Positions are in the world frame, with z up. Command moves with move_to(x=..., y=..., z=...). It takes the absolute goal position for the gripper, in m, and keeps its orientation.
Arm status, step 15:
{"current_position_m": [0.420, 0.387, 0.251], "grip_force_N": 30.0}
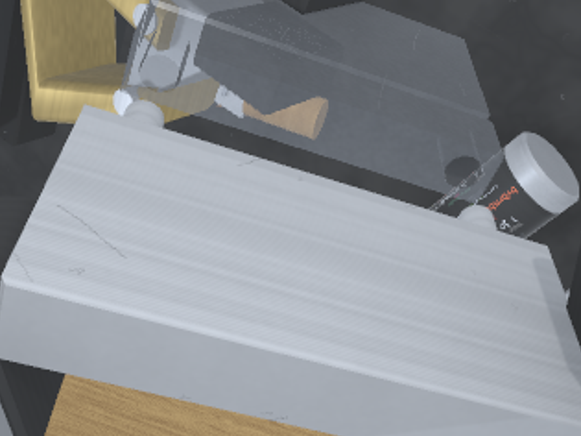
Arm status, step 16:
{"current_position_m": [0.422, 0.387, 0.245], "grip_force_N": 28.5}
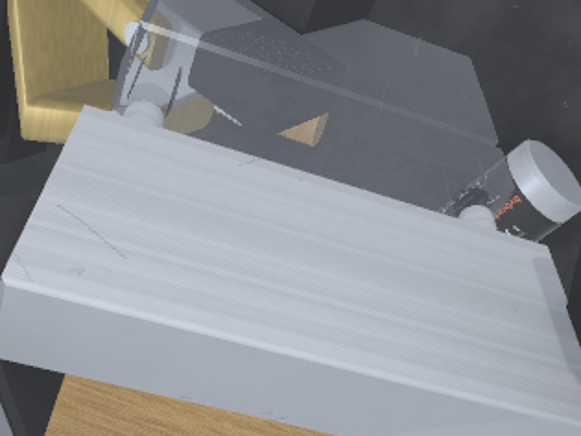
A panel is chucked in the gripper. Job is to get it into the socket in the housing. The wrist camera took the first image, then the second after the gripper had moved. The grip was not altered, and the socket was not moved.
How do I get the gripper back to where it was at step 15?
move_to(x=0.420, y=0.387, z=0.251)
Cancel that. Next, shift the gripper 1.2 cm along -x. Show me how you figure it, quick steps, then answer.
Now at [0.422, 0.387, 0.245]
Move by [-0.012, 0.000, 0.000]
x: 0.422 - 0.012 = 0.410
y: 0.387 + 0.000 = 0.387
z: 0.245 + 0.000 = 0.245
Answer: move_to(x=0.410, y=0.387, z=0.245)
